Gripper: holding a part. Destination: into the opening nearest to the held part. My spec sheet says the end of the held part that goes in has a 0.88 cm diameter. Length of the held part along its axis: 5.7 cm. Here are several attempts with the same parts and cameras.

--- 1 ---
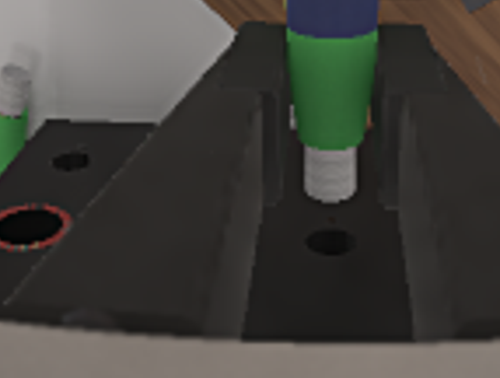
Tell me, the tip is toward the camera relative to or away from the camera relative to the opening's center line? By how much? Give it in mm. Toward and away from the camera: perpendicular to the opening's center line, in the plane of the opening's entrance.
0 mm
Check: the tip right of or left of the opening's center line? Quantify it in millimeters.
0 mm
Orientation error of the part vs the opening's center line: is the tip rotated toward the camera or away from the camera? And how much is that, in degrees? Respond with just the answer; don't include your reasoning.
0°
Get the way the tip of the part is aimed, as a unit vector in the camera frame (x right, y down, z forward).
[-0.01, 0.96, 0.29]

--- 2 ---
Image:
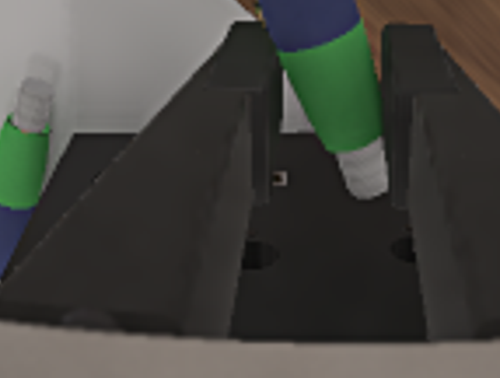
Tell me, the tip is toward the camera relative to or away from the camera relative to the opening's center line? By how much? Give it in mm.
Away, 5 mm
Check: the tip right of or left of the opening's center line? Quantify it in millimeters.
Left, 9 mm
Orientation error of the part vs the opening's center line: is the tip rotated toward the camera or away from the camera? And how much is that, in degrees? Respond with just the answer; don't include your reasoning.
Away, 4°
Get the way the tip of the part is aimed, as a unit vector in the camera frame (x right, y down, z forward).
[0.32, 0.90, 0.31]

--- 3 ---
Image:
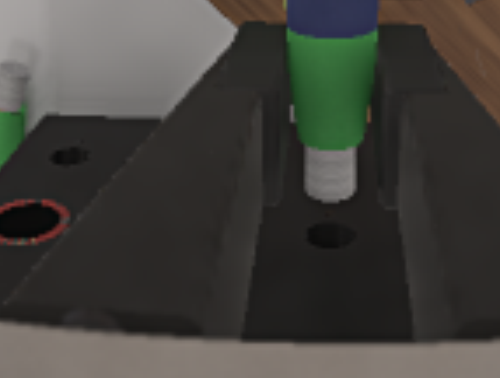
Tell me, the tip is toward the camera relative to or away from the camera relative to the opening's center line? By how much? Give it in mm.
0 mm
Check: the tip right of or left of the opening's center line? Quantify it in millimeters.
0 mm
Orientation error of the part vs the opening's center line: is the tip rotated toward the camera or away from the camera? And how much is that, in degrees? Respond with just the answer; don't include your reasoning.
0°
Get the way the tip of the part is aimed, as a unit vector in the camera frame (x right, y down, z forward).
[-0.01, 0.96, 0.29]

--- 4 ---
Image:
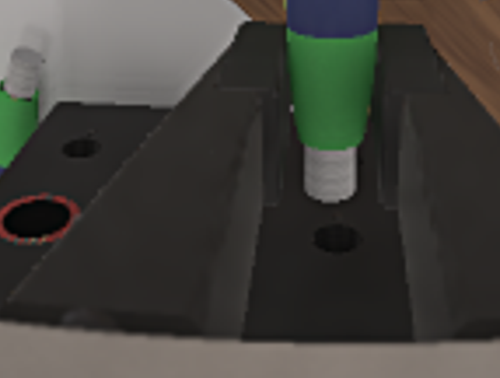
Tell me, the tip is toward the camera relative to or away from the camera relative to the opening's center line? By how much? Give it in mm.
0 mm
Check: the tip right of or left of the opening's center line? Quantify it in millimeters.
Left, 1 mm
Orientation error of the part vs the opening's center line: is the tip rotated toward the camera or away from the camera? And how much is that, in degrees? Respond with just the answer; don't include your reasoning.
Toward, 3°
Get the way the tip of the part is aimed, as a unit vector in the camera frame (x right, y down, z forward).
[-0.01, 0.96, 0.29]

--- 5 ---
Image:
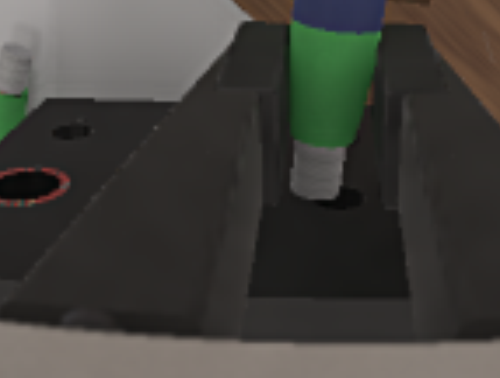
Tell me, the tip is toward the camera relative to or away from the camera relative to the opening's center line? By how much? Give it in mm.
0 mm
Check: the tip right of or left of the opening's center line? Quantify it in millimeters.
Left, 4 mm
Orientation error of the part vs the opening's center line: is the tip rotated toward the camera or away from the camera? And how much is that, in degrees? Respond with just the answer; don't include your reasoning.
0°
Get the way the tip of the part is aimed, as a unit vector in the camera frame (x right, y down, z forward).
[-0.13, 0.97, 0.23]

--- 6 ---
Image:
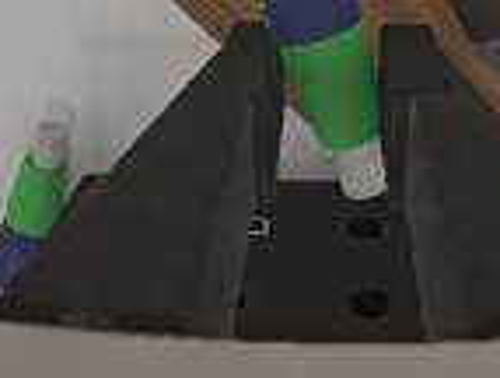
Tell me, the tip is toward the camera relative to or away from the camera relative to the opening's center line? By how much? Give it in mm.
Toward, 3 mm
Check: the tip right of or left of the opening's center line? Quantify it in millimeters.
Left, 1 mm
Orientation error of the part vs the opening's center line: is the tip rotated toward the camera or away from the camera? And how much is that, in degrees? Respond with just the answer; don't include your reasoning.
Away, 1°
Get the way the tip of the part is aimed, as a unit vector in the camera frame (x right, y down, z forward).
[0.28, 0.92, 0.28]
